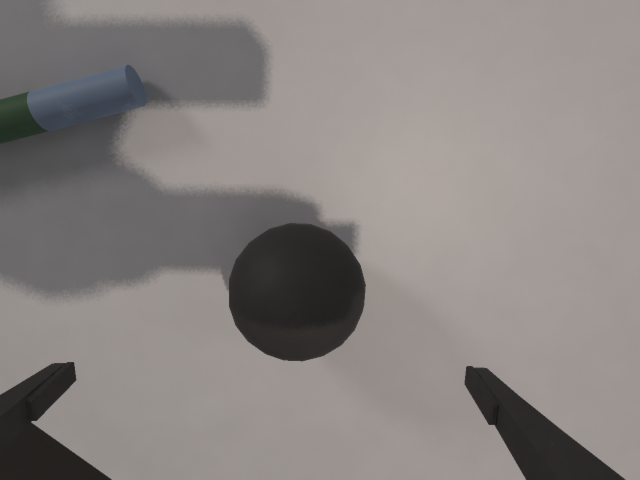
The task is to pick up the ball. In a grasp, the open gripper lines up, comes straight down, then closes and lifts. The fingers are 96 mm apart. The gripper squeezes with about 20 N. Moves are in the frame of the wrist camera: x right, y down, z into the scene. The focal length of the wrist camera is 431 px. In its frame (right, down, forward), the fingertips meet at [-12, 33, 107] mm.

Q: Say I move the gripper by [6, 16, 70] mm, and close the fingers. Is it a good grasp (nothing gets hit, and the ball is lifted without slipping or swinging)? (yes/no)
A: no
